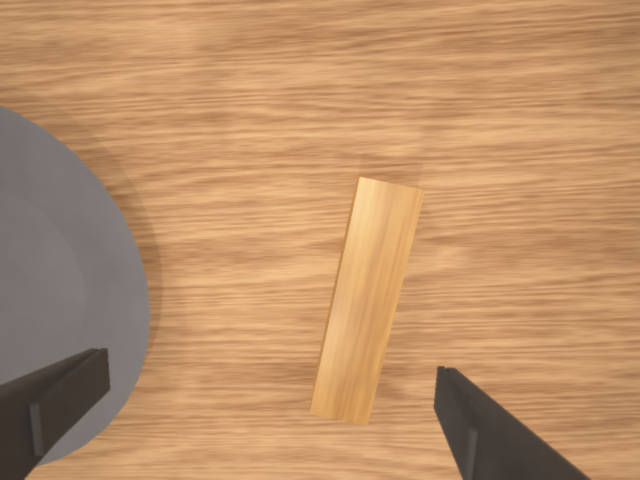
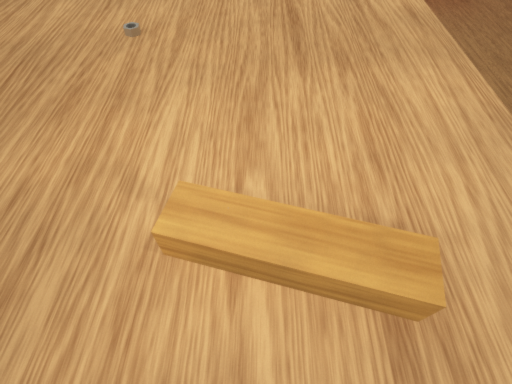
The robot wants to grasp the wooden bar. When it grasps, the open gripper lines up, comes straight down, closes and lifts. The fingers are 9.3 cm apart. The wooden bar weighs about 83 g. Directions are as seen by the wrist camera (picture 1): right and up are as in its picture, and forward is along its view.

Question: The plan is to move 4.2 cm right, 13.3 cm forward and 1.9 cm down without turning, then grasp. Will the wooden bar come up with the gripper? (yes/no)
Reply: yes

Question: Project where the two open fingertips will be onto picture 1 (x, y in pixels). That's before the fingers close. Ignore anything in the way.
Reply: (290, 329) and (440, 337)

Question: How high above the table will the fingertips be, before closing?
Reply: 0.9 cm

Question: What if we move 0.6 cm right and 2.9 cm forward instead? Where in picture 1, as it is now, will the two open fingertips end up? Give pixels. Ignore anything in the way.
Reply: (168, 342) and (426, 356)

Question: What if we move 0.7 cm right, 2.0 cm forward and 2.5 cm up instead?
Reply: (161, 276) and (438, 289)
